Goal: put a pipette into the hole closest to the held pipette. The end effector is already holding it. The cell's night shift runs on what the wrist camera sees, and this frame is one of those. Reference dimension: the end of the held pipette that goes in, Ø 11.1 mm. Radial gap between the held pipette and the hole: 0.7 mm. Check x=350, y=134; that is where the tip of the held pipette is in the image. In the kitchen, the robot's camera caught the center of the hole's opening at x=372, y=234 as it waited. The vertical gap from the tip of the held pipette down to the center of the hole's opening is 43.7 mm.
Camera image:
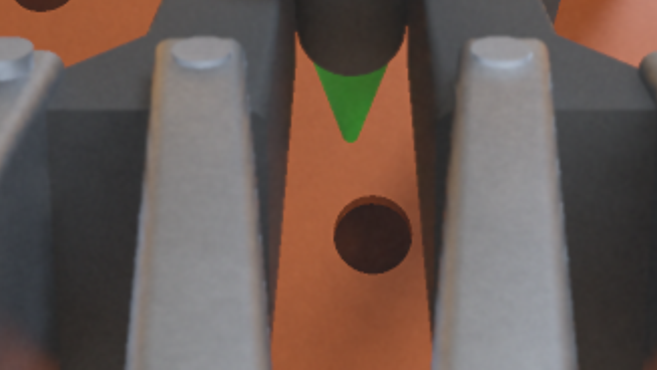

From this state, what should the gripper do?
Shift the pipette 3 mm to the right. Then push it straight in.
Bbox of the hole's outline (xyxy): [333, 195, 412, 274]
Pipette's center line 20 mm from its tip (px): x=350, y=74
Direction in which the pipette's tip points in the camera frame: [0.00, 0.56, 0.83]
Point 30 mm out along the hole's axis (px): x=375, y=168
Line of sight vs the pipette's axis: 21°
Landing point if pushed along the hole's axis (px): x=350, y=236
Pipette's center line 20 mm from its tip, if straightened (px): x=350, y=74
